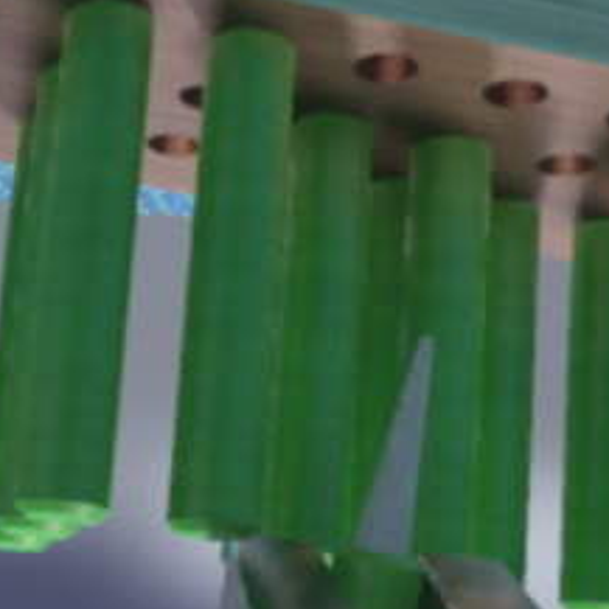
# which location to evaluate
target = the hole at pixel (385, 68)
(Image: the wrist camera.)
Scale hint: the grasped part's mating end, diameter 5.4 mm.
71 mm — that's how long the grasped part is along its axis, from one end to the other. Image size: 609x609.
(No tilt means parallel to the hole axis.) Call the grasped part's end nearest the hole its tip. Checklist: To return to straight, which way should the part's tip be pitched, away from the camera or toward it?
The tip should be pitched 10° away from the camera.

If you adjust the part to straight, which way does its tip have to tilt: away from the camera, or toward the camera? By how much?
Away from the camera, 10 degrees

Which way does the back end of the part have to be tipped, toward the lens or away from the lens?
Toward the lens

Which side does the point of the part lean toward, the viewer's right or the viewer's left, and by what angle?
The viewer's right, 9°

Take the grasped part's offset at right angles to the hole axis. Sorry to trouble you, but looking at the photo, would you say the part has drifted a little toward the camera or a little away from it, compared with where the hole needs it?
toward

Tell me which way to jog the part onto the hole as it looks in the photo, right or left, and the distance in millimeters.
Left, 6 millimeters

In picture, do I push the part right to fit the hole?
No

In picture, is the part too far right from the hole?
Yes
